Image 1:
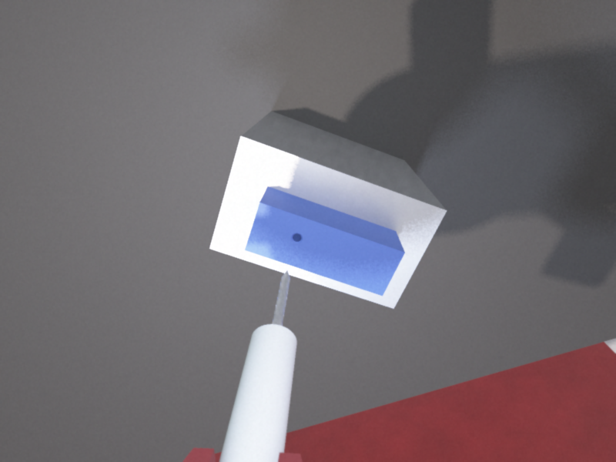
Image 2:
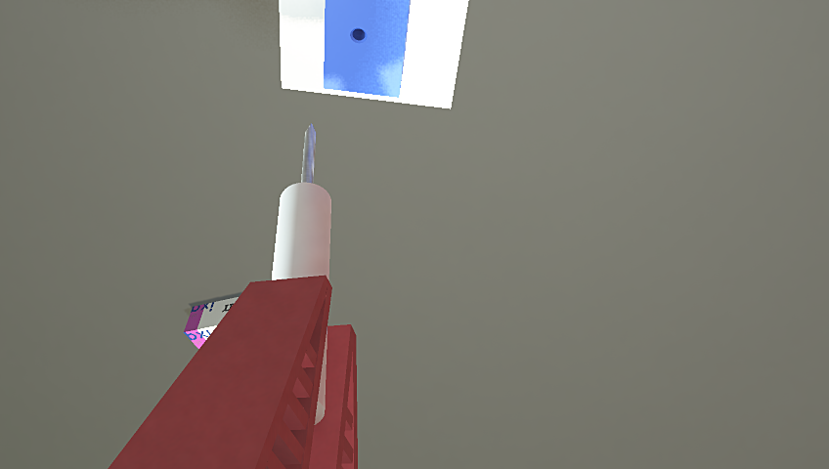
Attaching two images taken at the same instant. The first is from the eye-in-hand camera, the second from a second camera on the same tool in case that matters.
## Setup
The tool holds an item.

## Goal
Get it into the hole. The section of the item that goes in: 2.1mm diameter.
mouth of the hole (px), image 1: (296, 238)
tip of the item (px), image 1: (287, 270)
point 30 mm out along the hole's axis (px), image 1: (288, 288)
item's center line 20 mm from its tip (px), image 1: (275, 331)
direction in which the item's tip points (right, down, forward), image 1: [0.06, -0.51, 0.86]
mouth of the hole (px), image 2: (358, 35)
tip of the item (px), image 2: (311, 124)
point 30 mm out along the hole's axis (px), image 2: (340, 115)
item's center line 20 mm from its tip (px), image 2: (306, 192)
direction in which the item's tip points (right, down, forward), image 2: [-0.06, -0.70, 0.72]
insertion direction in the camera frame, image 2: [0.06, -0.70, 0.71]
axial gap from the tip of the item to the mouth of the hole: 31.1 mm
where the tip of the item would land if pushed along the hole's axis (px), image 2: (334, 40)
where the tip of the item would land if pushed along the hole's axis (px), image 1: (296, 221)
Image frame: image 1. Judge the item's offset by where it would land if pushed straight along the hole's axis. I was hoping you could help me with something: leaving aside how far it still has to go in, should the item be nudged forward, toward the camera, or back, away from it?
back
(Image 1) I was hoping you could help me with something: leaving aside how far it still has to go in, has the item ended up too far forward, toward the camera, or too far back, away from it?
forward
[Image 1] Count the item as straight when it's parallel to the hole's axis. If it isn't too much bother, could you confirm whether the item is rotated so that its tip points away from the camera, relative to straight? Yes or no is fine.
No
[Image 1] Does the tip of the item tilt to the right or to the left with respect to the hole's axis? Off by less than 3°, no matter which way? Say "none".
none
